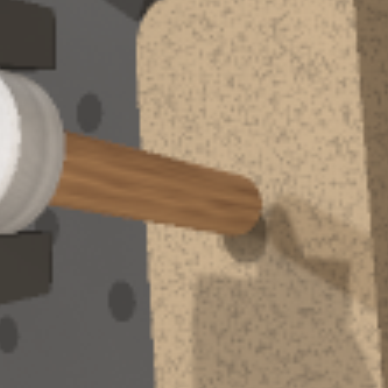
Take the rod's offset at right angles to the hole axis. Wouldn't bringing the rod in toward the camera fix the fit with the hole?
No

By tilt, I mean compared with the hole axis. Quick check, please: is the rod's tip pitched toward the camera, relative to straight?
No

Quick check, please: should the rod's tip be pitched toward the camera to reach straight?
Yes

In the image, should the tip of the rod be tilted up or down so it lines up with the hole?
up

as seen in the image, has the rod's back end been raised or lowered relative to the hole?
it's been raised.

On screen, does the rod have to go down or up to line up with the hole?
Down
